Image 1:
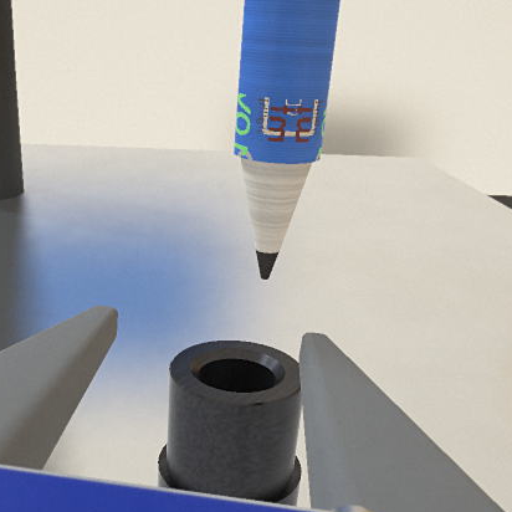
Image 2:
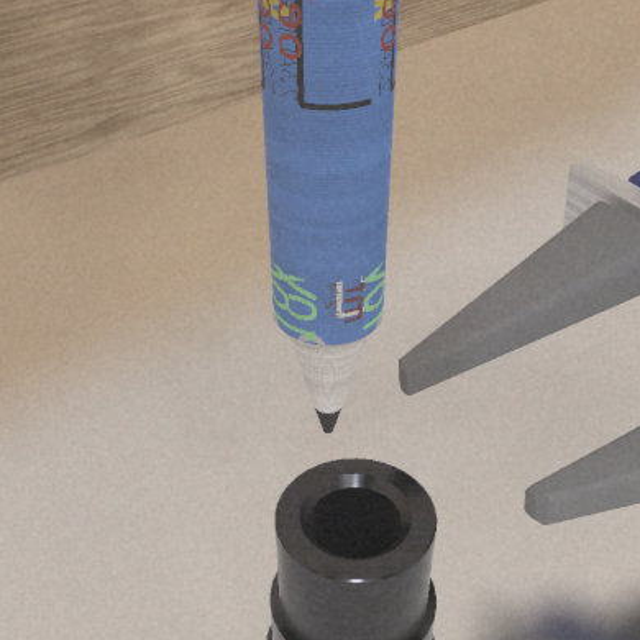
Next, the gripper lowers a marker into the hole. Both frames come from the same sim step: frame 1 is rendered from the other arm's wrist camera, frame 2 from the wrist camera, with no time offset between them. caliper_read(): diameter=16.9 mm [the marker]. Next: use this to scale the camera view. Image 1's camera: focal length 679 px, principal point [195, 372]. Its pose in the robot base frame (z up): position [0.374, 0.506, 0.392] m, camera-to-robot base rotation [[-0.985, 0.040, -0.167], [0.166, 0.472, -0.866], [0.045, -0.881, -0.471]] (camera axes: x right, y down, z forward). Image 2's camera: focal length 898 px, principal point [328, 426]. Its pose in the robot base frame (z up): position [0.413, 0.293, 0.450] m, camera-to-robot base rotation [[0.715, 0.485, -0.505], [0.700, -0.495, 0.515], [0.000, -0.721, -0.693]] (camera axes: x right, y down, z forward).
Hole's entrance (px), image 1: [237, 369]
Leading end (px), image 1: [264, 278]
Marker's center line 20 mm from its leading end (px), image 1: [274, 183]
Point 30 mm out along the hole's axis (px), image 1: [248, 238]
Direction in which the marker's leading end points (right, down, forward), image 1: [-0.04, 0.88, 0.47]
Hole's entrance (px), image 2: [355, 515]
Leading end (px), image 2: [328, 430]
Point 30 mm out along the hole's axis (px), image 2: [359, 396]
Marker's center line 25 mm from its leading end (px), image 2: [328, 313]
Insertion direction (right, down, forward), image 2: [0.00, 0.72, 0.69]
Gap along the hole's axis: 20.5 mm
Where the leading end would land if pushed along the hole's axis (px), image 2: [328, 507]
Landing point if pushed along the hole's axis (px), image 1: [256, 363]

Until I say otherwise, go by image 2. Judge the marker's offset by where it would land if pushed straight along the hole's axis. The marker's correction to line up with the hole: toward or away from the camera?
Toward

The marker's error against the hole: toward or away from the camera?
Away

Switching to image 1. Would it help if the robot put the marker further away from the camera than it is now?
No

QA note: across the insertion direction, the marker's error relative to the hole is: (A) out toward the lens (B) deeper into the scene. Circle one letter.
B
